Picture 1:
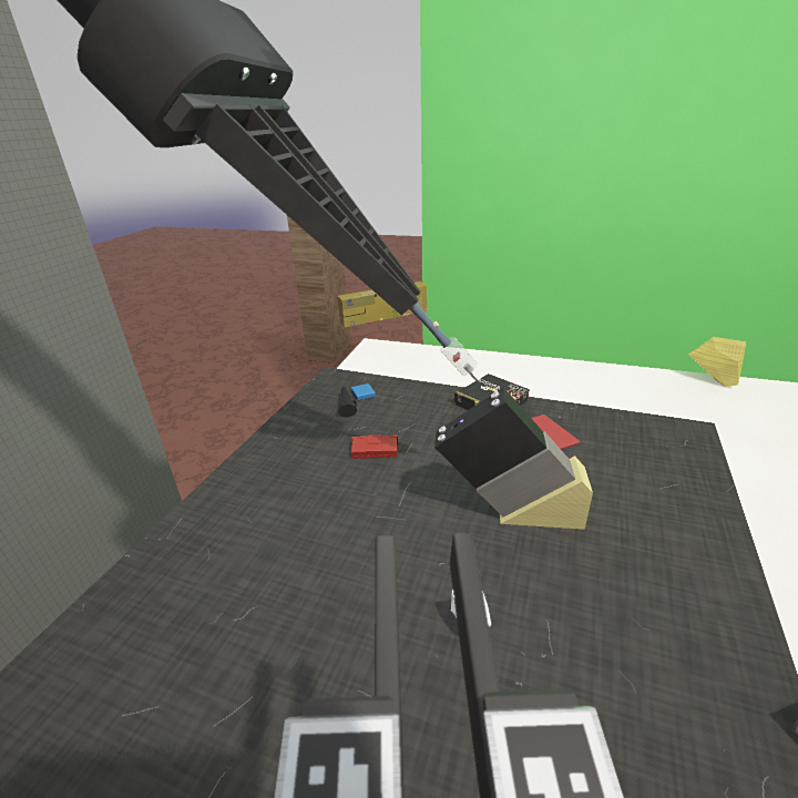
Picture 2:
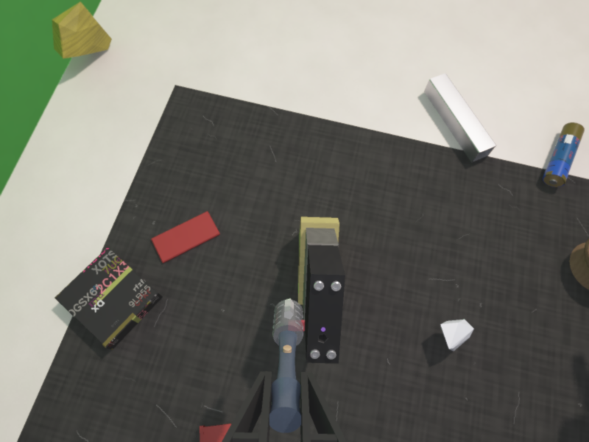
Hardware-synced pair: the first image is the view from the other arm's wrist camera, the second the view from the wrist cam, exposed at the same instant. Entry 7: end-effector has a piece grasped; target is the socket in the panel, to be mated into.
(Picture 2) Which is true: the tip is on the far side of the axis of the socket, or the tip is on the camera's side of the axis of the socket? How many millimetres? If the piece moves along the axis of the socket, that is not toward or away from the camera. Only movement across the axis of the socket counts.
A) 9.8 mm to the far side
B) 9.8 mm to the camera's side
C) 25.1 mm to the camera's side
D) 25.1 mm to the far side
C
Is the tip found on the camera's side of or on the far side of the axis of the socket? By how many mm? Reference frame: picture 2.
25.1 mm to the camera's side
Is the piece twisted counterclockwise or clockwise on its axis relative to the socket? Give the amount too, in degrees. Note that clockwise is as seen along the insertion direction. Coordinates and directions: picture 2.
Unclear from this view: probably between 25° clockwise and 7° counterclockwise. A closer look or another angle would help.
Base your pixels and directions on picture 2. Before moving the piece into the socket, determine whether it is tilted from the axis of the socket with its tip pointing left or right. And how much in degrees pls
0°
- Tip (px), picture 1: [478, 378]
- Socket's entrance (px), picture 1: [454, 426]
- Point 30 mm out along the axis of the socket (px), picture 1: [419, 390]
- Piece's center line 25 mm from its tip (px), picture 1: [450, 347]
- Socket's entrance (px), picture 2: [322, 338]
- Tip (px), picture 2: [288, 302]
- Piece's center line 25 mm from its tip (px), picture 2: [287, 333]
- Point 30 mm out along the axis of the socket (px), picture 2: [326, 378]
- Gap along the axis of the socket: 8.3 mm
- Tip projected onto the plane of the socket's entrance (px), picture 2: [289, 293]
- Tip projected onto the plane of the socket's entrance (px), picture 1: [487, 388]
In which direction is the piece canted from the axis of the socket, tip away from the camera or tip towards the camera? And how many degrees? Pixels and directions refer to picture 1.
0°
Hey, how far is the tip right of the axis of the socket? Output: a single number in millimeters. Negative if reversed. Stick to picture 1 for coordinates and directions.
+28.2
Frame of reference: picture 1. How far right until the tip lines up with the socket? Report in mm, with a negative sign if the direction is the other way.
-28.2
